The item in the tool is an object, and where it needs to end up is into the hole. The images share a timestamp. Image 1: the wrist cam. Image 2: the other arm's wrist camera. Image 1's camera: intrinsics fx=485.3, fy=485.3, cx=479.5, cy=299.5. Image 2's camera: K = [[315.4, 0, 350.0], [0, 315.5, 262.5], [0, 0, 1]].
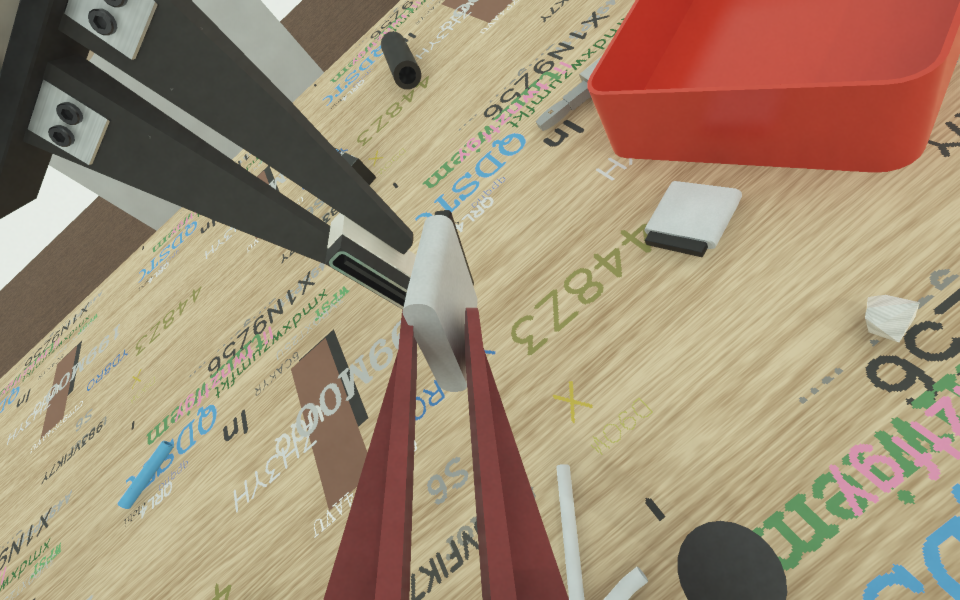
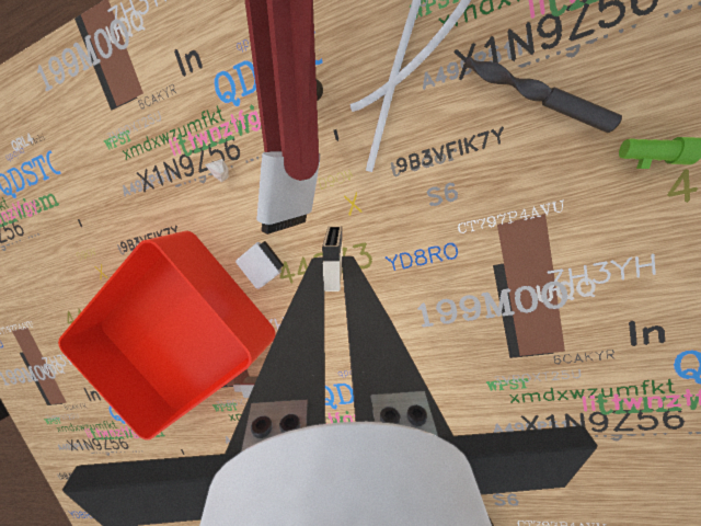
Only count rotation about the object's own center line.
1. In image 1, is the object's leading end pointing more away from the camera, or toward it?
away
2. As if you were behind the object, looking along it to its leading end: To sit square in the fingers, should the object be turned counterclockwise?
no
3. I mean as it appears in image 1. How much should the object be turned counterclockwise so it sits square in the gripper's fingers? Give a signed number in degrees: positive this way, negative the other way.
-15.2
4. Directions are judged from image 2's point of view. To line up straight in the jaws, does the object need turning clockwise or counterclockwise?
clockwise
